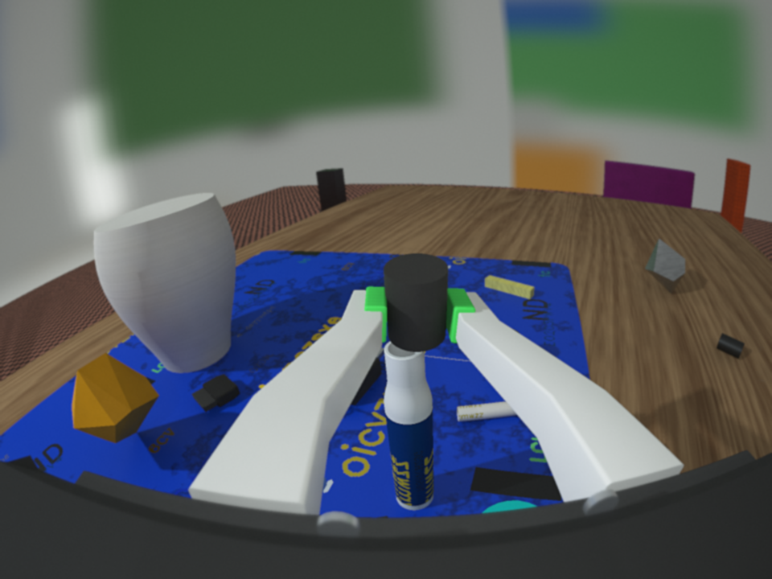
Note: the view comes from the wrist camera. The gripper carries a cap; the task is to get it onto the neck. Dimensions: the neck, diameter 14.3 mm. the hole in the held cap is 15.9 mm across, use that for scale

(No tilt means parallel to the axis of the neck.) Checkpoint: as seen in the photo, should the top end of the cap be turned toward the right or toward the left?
left
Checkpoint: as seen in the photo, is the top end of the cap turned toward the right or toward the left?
right
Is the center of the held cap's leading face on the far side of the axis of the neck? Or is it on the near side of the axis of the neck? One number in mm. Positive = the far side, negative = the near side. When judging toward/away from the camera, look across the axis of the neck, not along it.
-4.3
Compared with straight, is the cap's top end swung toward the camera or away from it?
The top end is swung toward the camera.
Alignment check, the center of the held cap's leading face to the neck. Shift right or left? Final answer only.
left
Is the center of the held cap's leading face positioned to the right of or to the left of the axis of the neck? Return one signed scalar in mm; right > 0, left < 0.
4.8
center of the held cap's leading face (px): (416, 333)
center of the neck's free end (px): (404, 347)
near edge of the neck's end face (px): (404, 359)
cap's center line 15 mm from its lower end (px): (416, 296)
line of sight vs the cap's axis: 51.7°
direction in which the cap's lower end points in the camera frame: [0.06, 0.85, 0.52]
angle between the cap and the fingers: 79.8°
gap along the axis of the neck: 8.1 mm
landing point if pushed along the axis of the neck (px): (418, 353)
